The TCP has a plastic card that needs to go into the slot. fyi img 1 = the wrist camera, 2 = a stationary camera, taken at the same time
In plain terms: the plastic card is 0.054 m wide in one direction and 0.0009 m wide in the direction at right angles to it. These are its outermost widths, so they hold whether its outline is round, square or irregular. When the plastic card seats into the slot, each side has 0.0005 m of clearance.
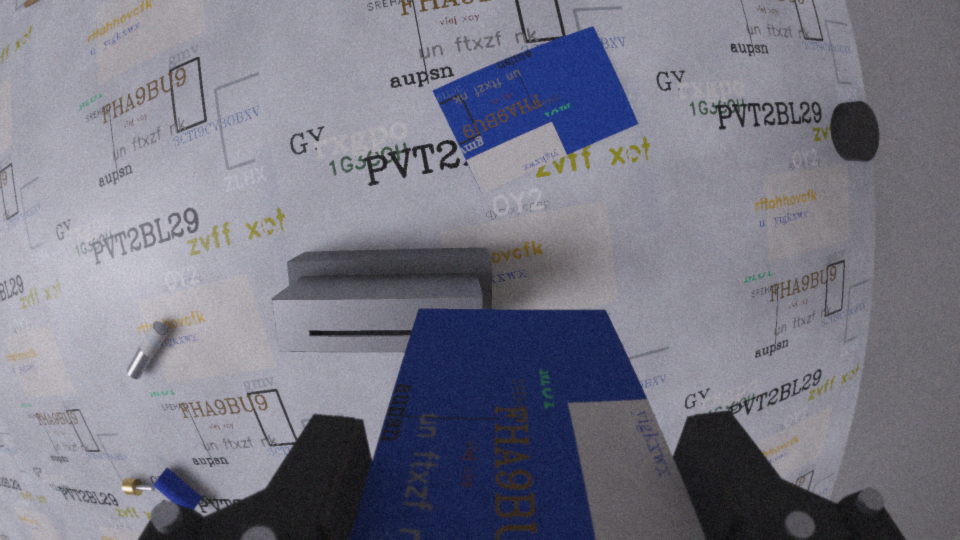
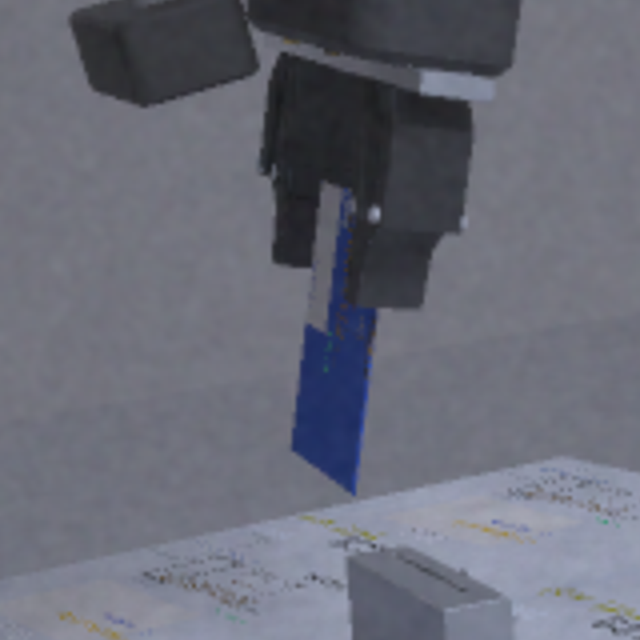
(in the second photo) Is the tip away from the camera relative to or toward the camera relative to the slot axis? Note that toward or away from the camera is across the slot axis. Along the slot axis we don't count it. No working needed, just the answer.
Away
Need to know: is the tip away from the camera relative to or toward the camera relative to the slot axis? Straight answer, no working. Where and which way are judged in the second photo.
Away
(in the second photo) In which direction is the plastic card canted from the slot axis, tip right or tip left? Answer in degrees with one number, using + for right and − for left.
-12
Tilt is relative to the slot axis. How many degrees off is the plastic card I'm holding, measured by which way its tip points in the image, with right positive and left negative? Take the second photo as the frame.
-12°
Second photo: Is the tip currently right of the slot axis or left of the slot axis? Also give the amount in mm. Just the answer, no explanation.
Left, 29.3 mm
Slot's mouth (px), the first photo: (383, 333)
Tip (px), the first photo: (513, 310)
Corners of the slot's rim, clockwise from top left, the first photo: (310, 331), (460, 329), (460, 334), (311, 335)
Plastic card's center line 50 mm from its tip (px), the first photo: (523, 434)
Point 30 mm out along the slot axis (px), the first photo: (369, 369)
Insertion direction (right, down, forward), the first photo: [-0.07, -0.21, 0.97]
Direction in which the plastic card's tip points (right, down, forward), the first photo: [0.02, -0.39, 0.92]
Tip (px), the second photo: (321, 472)
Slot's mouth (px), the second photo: (429, 571)
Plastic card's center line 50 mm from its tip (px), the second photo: (341, 312)
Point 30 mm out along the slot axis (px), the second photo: (421, 473)
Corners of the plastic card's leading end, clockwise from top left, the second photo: (292, 451), (294, 451), (353, 494), (350, 494)
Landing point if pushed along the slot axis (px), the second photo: (329, 552)
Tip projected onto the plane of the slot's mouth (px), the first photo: (502, 287)
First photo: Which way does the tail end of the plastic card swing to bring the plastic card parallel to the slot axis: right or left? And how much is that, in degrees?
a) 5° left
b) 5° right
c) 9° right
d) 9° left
b
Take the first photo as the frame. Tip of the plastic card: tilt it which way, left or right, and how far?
5° to the left
